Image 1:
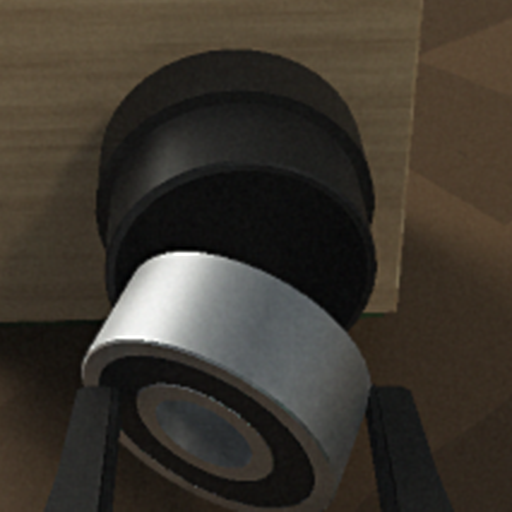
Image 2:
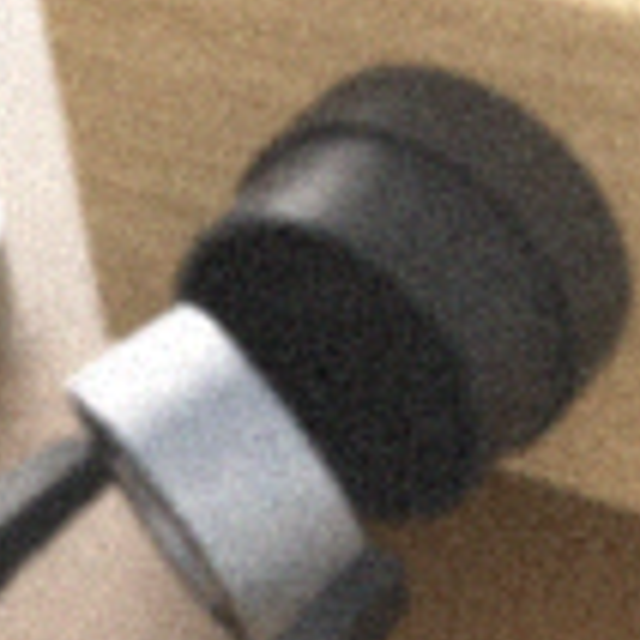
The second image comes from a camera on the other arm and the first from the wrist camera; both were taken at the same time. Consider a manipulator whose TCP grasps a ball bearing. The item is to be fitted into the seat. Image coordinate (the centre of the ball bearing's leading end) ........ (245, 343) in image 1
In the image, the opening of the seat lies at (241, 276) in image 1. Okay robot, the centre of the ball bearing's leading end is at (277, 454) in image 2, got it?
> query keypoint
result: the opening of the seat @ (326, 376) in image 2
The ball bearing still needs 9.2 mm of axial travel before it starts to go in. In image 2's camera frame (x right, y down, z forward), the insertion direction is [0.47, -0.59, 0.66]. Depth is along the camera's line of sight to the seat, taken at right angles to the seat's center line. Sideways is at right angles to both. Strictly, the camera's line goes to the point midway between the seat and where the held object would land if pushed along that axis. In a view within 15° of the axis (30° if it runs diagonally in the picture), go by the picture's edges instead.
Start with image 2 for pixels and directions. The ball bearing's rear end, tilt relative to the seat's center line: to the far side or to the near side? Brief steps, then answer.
If it were straight, the ball bearing would be seen about 53° from end-on
It's seen about 81° from end-on
Its rear end leans 81 - 53 = 28° to the far side, so its leading end points to the near side
Final answer: Far side

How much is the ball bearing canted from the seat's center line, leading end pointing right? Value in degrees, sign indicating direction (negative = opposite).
+12

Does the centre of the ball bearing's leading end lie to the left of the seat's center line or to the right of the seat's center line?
Right

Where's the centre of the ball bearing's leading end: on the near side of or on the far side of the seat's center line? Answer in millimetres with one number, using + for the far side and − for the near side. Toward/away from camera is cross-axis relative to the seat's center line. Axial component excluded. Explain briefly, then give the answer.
Image 2: leading end at (277, 454), seat at (326, 376)
Image 1: leading end at (245, 343), seat at (241, 276)
Let g be the gap along the axis, d the offset away from image 2's camera, and s the offset to the right in image 2
s ≈ 1.7 mm
In image 2 it looks 8.5 mm out along the axis: 0.78 g + 0.63 d = 8.5
In image 1 it looks -0.2 mm across the axis (right is positive): -0.67 d + 0.74 s = -0.2
Solving: g = 9.1 mm, d = 2.2 mm
Final answer: +2.2
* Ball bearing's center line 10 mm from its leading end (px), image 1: (212, 413)
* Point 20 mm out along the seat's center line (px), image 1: (251, 393)
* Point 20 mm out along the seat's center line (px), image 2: (209, 499)
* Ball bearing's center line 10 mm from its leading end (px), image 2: (190, 513)
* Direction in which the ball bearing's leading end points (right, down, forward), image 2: [0.79, -0.56, 0.25]
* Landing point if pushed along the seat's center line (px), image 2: (330, 398)
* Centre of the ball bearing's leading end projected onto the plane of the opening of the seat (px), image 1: (241, 292)
